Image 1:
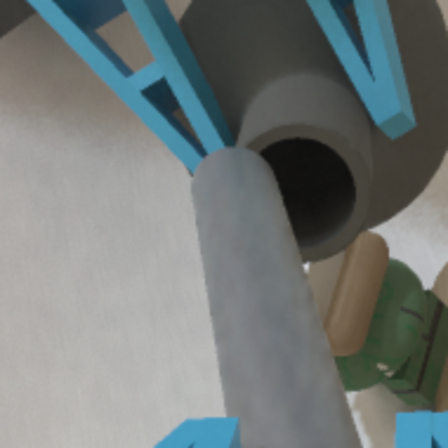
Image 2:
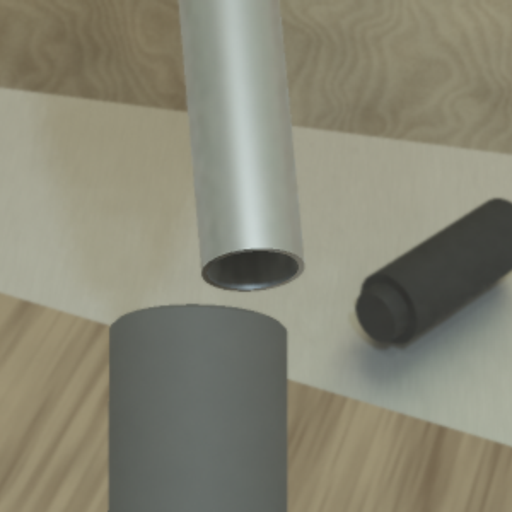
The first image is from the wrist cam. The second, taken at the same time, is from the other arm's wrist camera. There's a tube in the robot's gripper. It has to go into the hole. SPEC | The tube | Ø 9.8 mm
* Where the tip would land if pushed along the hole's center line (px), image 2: (253, 313)
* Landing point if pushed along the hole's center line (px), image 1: (236, 180)
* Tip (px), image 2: (253, 270)
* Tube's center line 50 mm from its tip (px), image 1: (268, 332)
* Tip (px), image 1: (233, 188)
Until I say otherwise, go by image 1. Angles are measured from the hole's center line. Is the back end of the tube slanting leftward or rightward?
It slants rightward.
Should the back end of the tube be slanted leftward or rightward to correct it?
It should be slanted leftward.
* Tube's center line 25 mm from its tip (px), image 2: (231, 25)
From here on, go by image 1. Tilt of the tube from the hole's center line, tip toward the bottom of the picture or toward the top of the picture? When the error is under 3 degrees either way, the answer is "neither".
neither
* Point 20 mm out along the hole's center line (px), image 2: (199, 128)
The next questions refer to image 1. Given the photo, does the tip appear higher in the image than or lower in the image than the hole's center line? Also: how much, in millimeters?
Higher, 2 mm
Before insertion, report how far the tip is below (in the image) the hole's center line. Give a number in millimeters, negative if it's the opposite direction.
-2
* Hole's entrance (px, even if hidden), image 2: (199, 328)
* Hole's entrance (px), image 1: (299, 193)
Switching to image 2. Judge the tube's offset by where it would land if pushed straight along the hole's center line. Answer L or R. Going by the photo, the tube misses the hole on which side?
R
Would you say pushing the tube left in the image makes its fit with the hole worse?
No
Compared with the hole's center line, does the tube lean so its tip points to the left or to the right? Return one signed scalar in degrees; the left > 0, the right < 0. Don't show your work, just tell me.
-5
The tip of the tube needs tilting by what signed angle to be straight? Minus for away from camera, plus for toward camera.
-6°
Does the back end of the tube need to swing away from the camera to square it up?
No
